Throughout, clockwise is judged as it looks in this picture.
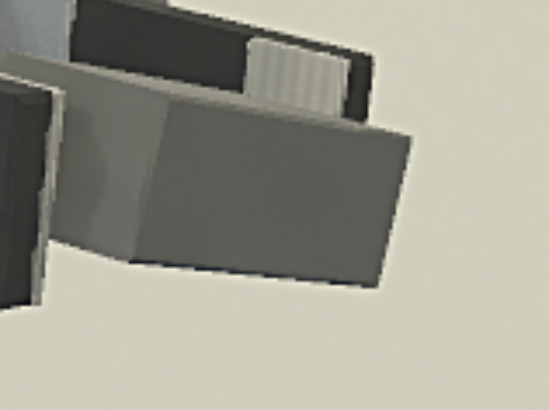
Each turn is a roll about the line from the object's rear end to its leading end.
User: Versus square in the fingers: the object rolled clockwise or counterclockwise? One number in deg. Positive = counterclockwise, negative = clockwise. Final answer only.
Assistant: -10.4

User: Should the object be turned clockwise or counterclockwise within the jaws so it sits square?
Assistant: counterclockwise
